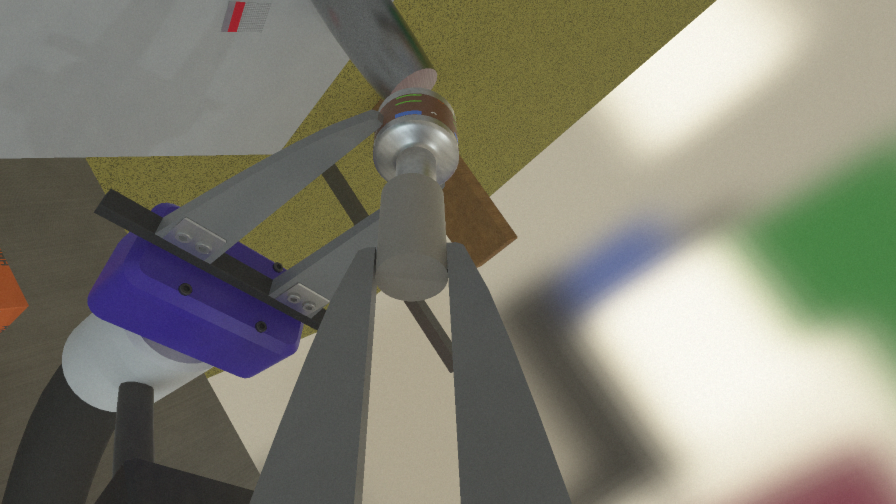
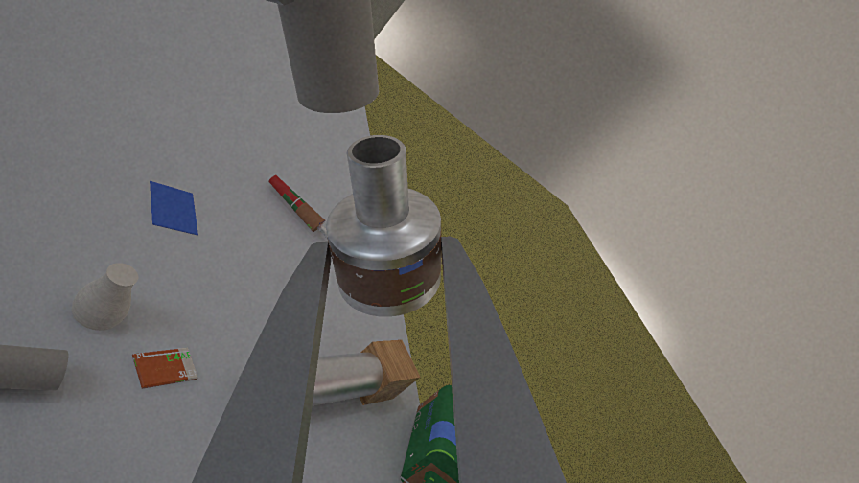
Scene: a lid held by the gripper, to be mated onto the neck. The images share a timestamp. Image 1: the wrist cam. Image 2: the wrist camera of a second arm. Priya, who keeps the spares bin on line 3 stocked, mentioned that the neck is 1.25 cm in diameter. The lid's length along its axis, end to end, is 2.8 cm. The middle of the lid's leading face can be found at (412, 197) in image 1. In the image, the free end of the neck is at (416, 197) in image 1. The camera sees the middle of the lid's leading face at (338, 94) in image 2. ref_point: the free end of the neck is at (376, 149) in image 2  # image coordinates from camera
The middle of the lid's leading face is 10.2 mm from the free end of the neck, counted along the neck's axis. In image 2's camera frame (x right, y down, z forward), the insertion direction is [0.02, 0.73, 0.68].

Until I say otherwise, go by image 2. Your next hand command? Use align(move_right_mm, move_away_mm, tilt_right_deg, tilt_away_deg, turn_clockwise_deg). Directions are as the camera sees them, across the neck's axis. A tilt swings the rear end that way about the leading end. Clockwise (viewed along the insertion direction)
align(6.2, -6.1, 0, 0, 0)
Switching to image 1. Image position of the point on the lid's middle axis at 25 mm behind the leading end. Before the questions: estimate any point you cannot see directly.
(411, 267)
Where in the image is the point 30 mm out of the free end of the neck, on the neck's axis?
(415, 275)
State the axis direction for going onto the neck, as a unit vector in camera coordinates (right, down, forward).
[-0.04, -0.72, 0.69]
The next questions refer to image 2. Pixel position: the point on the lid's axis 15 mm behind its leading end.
(327, 18)
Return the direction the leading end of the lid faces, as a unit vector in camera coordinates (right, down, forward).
[0.02, 0.73, 0.68]
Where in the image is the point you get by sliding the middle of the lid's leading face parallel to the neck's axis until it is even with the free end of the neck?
(345, 137)
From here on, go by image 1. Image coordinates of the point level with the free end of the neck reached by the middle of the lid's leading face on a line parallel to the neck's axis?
(412, 173)
